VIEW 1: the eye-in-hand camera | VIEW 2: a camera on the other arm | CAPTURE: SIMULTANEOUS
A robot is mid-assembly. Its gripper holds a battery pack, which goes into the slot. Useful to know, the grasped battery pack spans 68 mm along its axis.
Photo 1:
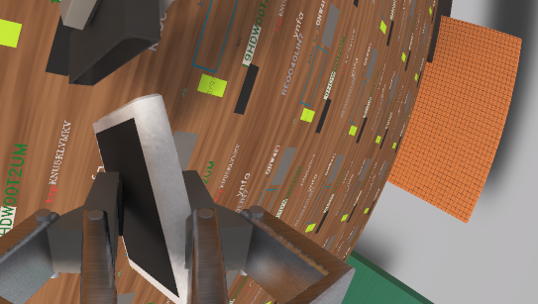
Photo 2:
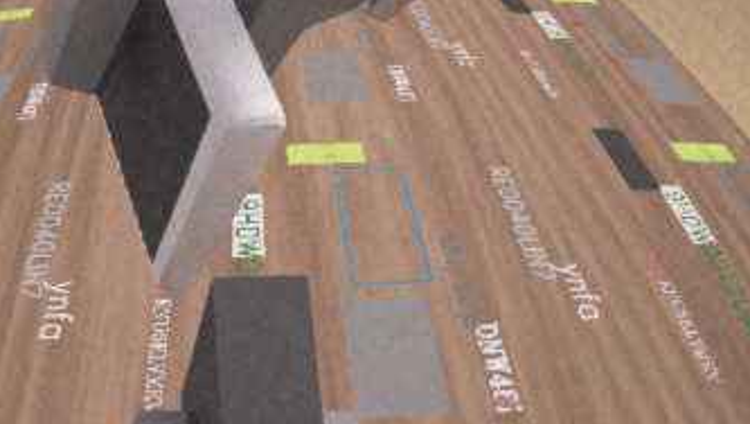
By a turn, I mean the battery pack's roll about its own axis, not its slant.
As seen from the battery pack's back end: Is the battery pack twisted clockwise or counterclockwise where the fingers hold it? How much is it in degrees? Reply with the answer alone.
Clockwise, 20°
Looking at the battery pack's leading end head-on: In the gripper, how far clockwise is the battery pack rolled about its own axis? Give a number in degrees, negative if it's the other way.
-20
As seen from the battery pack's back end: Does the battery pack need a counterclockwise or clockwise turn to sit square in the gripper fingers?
Counterclockwise
